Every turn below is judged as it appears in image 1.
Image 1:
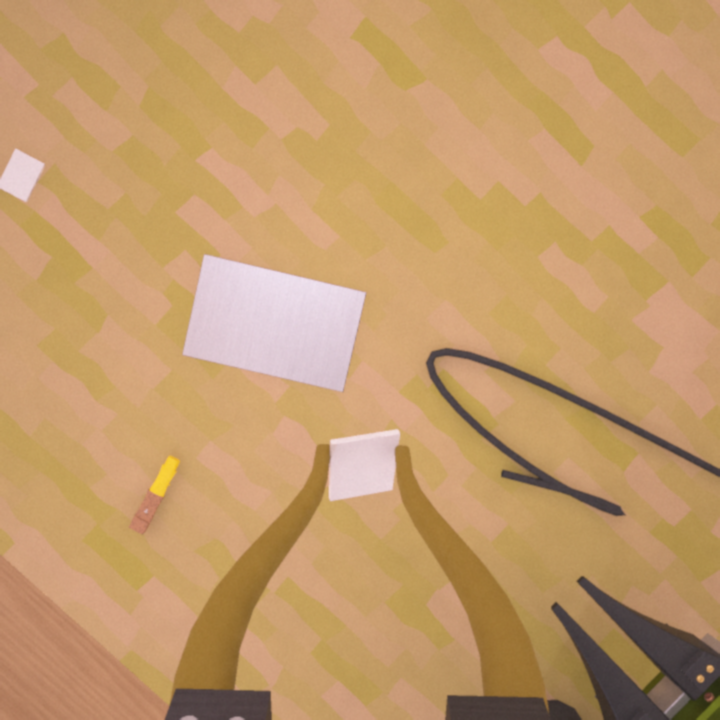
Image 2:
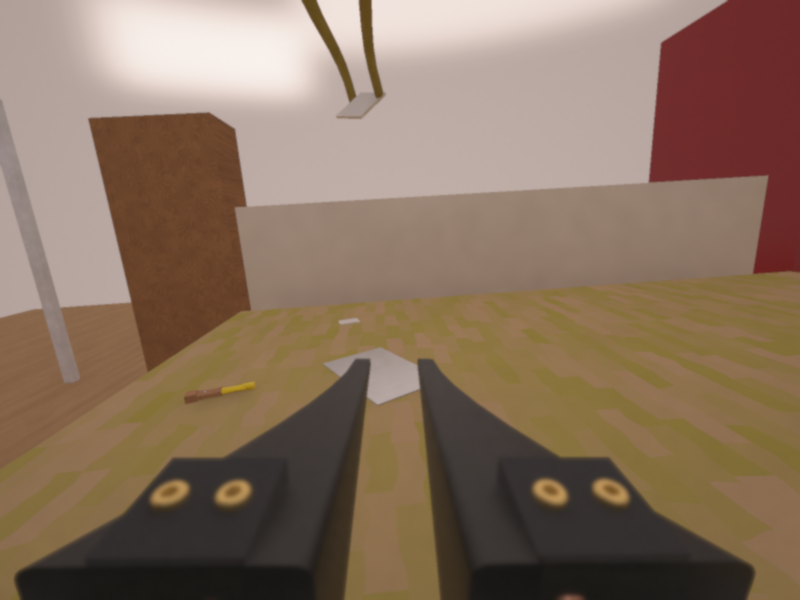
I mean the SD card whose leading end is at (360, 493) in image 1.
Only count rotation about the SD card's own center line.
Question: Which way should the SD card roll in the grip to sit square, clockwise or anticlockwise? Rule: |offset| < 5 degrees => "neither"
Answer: clockwise

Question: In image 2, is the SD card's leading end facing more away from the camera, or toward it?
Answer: toward
